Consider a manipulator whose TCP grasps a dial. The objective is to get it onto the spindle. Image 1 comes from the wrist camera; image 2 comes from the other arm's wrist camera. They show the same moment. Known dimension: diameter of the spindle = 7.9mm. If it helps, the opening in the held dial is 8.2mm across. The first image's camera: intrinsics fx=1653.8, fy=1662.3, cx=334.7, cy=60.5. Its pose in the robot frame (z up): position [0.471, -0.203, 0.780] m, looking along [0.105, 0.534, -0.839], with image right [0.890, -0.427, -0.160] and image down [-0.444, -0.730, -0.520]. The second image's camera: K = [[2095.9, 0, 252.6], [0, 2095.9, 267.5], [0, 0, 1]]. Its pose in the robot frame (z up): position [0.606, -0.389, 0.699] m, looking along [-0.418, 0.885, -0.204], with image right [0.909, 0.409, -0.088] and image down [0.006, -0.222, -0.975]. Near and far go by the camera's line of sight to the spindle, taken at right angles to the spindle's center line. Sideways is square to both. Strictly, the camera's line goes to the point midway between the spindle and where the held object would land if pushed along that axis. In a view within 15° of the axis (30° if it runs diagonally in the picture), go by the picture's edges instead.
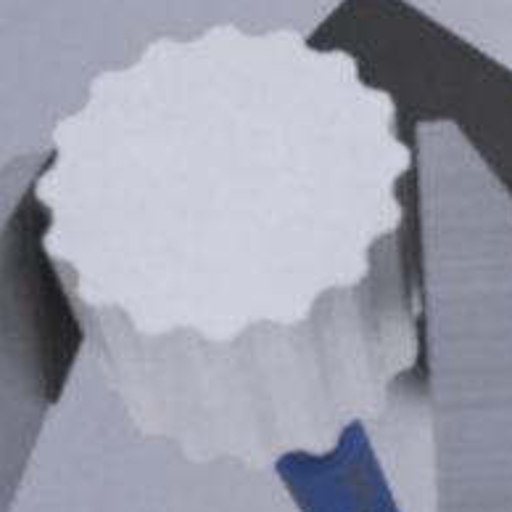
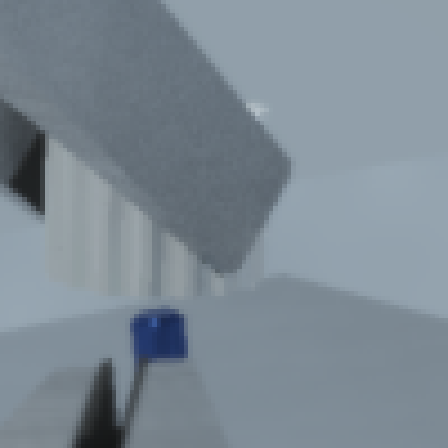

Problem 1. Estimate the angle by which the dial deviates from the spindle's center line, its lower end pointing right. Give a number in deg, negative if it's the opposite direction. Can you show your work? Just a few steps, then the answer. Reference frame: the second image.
Lower end at (154, 275)
10 mm back along its center line: (156, 205)
If it were straight, that would be at (147, 205)
The difference has a component of 8.6 px right
At about 7.18 px/mm, that's 8.6 / 7.18 = 1.2 mm
Its rear end leans asin(1.2 / 10) = 7° that way, so its lower end points left
Answer: -7
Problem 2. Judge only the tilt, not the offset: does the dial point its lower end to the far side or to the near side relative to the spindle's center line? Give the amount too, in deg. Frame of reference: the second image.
0 deg
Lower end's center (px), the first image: (259, 313)
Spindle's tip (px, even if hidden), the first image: (259, 331)
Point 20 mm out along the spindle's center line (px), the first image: (213, 242)
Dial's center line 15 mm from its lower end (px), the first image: (236, 228)
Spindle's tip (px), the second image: (156, 312)
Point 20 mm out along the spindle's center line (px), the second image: (142, 173)
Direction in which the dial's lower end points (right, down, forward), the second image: [-0.03, 0.98, 0.19]
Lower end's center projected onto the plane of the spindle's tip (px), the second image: (158, 314)
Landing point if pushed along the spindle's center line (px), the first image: (270, 336)
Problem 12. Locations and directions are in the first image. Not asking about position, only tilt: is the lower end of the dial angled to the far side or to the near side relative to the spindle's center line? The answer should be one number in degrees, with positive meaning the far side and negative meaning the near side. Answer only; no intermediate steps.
-3
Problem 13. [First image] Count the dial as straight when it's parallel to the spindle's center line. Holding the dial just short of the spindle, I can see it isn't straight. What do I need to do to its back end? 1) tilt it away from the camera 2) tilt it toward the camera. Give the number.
2
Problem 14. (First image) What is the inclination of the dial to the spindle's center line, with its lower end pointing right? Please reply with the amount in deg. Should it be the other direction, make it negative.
-6
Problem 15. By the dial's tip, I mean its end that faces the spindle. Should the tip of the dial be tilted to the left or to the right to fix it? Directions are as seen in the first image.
The tip should be tilted to the right.
